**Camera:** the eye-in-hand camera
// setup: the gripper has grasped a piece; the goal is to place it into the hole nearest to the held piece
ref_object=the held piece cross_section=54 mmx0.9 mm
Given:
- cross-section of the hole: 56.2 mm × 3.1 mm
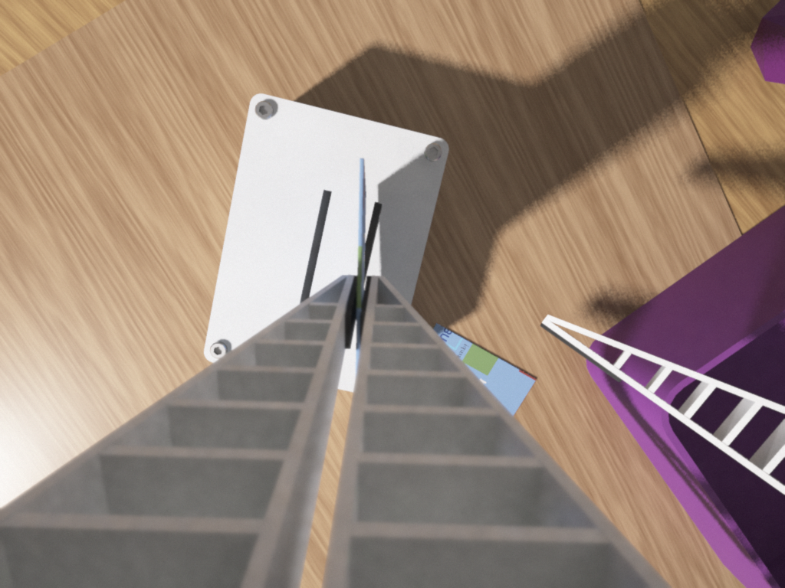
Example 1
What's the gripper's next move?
Swing the piece's back end 3.0° down in the image, pivoting on its tip. Turn it 11.6° clockwise, as seen from its back end. Move the piece 3.7 mm down in the image. Then guide it straight in.

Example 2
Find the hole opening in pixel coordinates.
(362, 276)

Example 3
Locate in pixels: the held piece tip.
(363, 268)

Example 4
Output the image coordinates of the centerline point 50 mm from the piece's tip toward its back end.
(361, 280)

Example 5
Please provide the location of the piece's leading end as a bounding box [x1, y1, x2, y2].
[360, 196, 366, 338]

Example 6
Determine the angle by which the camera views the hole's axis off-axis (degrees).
7.6°

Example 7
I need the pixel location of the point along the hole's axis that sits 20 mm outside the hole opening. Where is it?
(360, 284)

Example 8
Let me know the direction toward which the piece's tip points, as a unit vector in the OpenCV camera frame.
[-0.04, -0.11, 0.99]

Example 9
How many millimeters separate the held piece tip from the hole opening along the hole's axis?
Can't tell exactly from nearly end-on: probably 0 to 13 mm. A look from the side would help.

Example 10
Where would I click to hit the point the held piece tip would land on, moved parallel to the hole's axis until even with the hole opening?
(363, 266)

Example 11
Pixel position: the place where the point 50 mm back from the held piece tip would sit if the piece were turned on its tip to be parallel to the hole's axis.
(359, 290)
